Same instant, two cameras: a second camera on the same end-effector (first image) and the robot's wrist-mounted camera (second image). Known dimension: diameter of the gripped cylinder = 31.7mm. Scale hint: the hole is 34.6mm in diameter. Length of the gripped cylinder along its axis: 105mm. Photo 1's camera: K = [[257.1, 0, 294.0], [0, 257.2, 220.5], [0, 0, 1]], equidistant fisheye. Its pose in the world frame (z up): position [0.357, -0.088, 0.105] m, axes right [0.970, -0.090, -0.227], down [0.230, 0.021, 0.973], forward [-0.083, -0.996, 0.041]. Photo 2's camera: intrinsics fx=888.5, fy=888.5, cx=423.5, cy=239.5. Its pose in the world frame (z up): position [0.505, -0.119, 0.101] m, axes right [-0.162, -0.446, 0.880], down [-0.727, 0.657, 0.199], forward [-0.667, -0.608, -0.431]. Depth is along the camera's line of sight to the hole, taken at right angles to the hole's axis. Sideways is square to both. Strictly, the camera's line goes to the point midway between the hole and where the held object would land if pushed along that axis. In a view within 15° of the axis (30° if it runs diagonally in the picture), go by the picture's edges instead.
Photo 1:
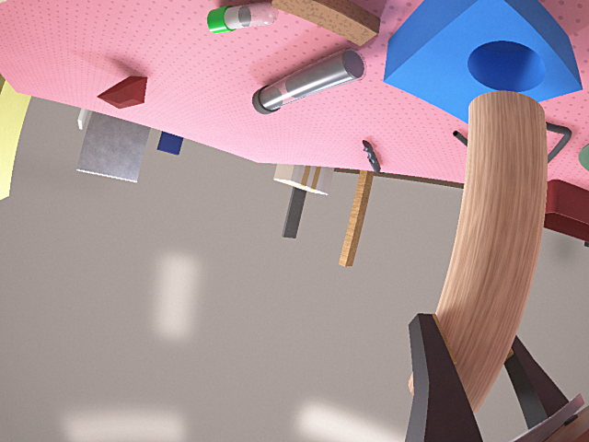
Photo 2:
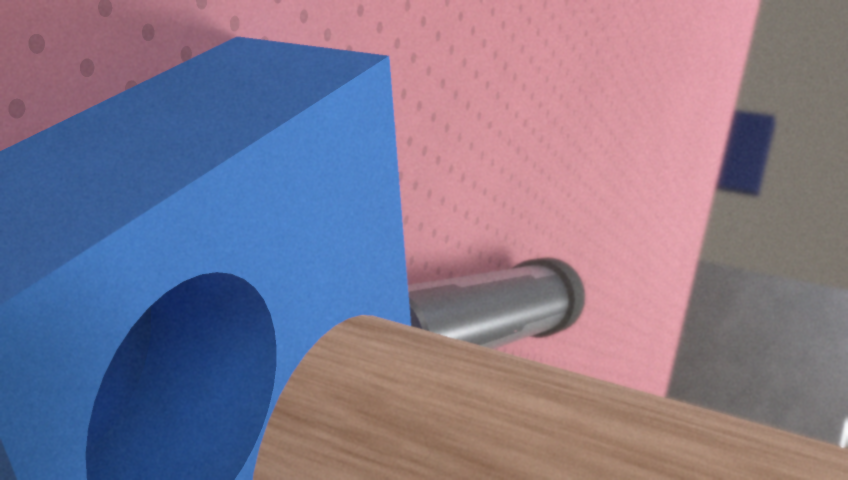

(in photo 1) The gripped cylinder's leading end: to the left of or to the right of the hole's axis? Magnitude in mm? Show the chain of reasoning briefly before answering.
Tip at (507,114), hole at (506,69)
Gap along the axis ≈ 20.8 mm
Pushed straight in, it lands at (504,70)
Its miss has a component of 2.9 px to the left
Scale that way ≈ 2.25 px/mm
Offset = 2.9 / 2.25 = 1.3 mm
Answer: left, 1.3 mm

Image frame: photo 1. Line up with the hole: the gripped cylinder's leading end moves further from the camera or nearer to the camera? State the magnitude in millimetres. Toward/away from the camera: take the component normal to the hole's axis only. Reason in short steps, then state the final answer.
Photo 1: tip at (507,114), hole at (506,69)
Photo 2: tip at (337,445), hole at (193,405)
Let g be the gap along the axis, d the offset away from photo 1's camera, and s the offset to the right in photo 1
s ≈ -1.3 mm
In photo 1 it looks 17.0 mm out along the axis: 0.79 g + 0.62 d = 17.0
In photo 2 it looks -1.3 mm across the axis (down is positive): -0.97 d + 0.25 s = -1.3
Solving: g = 20.7 mm, d = 1.0 mm
Answer: nearer, 1.0 mm
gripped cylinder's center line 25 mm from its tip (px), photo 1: (506,177)
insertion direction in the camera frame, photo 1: [0.23, -0.97, -0.04]
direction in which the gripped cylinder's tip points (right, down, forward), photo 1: [0.21, -0.98, -0.02]
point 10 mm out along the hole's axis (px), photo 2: (256,427)
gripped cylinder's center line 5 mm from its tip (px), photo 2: (373,458)
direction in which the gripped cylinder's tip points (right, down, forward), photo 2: [-0.87, -0.20, 0.45]
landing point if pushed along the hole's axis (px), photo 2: (201,397)
